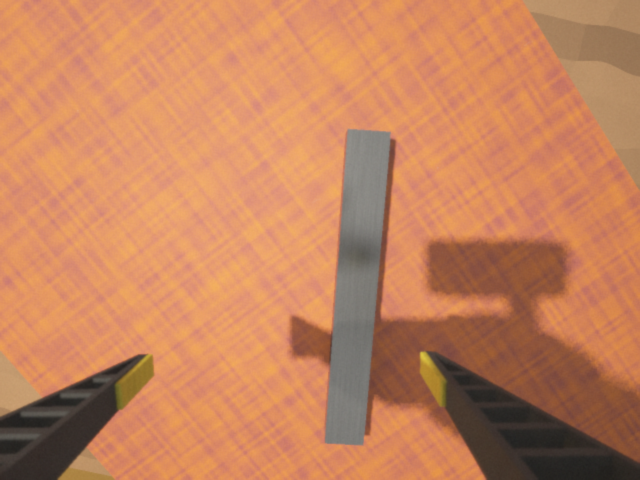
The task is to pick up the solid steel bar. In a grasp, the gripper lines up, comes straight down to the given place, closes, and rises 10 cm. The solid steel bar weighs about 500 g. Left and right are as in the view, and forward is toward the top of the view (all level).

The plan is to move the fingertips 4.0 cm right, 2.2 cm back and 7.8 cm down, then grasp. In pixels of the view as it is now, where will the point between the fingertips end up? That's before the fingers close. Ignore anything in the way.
[371, 333]

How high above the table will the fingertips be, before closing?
2.3 cm

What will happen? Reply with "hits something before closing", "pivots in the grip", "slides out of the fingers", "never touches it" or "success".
never touches it
